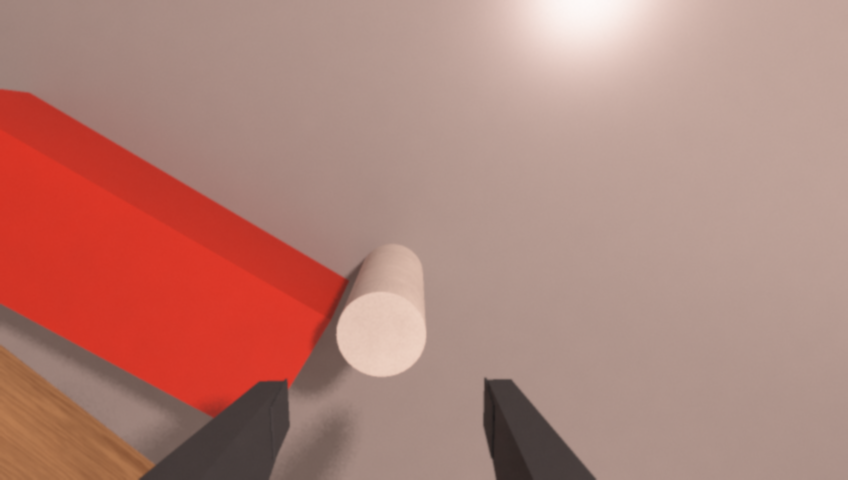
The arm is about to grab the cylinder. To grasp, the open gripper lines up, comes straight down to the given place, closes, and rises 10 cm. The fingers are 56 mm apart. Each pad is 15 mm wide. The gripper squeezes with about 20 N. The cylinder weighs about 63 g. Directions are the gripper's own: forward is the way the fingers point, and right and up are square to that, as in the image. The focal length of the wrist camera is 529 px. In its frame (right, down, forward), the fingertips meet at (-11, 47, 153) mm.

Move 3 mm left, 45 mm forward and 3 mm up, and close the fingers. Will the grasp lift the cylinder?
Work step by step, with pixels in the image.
Open fingertips: (309, 336) and (459, 335)
Their height above the table: 81 mm
Way in: clear.
The fingers overlap it by 6 mm from their tips.
Width at the pads: 31 mm
Once gripped, the pads press on it head-on.
Weight: about 63 g
Center of mass: (387, 298), 3 mm horizontally from the middle of where it's gripped
The pads can hold that.
Answer: Yes
